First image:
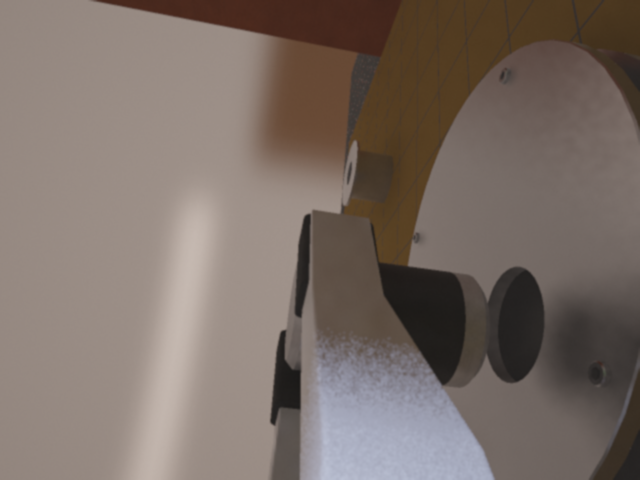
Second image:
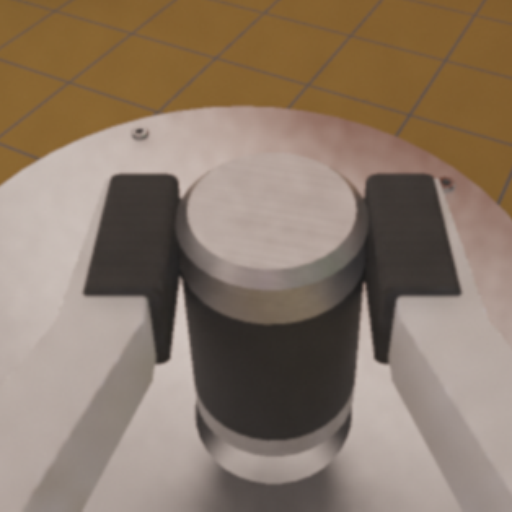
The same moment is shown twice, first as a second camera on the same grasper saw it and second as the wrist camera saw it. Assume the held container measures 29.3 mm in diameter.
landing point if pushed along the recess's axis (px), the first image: (517, 337)
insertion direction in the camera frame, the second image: [0.00, 0.80, 0.61]
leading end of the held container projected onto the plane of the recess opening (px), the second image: (274, 430)
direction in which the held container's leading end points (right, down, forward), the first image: [0.98, 0.14, 0.11]
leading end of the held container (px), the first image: (467, 330)
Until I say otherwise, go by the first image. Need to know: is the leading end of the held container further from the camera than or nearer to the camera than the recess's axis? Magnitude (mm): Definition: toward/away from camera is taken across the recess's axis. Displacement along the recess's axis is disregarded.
3.8 mm nearer
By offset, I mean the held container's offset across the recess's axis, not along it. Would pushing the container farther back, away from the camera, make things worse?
No
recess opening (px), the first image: (511, 323)
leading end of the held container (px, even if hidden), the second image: (274, 388)
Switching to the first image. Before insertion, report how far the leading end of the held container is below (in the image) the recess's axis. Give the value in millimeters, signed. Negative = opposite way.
3.4
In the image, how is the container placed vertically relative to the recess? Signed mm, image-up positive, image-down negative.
-3.4 mm
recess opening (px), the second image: (273, 407)
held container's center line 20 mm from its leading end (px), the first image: (393, 321)
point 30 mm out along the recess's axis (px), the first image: (405, 309)
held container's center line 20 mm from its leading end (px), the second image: (273, 319)
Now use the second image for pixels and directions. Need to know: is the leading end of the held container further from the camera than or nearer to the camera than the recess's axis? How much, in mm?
5.1 mm nearer
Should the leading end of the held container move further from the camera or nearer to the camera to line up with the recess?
further
